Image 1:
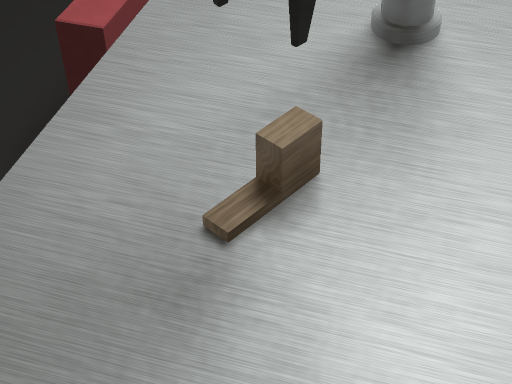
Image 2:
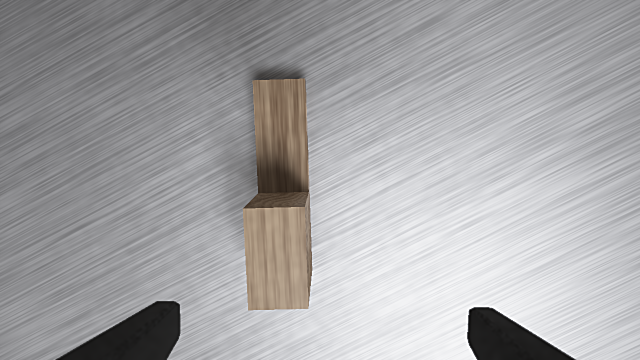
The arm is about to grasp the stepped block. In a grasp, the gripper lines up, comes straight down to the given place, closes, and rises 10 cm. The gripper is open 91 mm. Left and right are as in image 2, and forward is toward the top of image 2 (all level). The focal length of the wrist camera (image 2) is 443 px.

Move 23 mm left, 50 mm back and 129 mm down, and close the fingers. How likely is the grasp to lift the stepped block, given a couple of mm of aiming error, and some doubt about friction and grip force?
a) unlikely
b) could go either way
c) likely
b
